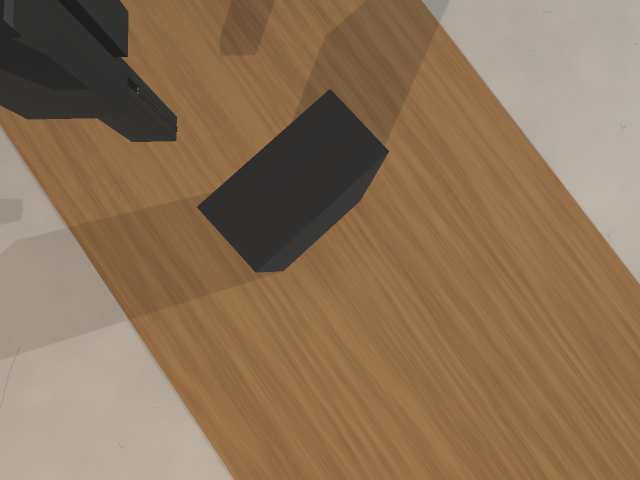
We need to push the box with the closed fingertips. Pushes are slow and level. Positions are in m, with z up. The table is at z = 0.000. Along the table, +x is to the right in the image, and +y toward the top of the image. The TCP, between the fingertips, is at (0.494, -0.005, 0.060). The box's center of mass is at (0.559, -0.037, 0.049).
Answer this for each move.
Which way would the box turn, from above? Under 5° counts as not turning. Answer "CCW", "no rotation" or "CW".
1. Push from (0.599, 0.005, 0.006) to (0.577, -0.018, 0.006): no rotation
